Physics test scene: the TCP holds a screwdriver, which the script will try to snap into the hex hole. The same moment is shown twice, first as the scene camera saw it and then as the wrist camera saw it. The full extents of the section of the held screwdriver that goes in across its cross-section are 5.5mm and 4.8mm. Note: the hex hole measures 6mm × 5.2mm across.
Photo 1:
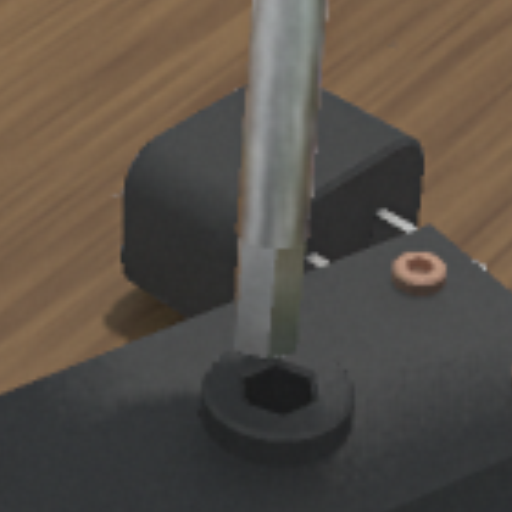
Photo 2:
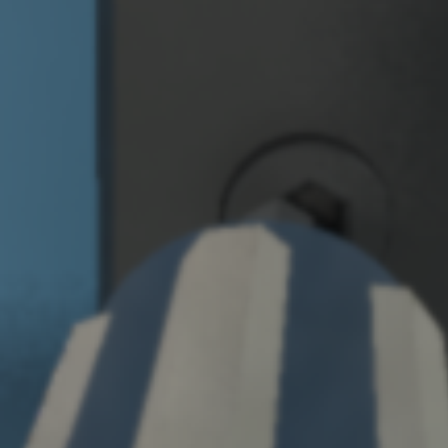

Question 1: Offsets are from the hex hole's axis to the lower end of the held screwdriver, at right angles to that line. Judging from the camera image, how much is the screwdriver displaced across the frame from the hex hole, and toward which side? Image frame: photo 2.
2.2 mm toward the left
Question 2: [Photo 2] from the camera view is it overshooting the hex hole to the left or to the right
to the left
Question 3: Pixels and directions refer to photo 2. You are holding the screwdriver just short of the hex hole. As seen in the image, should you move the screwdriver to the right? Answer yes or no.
Yes
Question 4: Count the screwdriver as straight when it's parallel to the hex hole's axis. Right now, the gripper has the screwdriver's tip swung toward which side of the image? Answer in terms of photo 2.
Right
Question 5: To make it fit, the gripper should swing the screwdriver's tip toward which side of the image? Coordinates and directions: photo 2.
Left
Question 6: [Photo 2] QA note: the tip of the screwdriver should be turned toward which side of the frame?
Left
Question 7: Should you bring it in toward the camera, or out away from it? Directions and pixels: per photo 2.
Out away from it
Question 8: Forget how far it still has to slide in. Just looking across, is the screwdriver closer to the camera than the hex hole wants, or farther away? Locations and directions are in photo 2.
closer
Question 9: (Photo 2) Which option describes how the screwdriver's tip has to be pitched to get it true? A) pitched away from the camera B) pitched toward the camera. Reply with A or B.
B
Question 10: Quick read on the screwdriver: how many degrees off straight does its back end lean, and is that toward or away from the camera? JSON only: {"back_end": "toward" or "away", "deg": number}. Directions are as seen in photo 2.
{"back_end": "toward", "deg": 8}
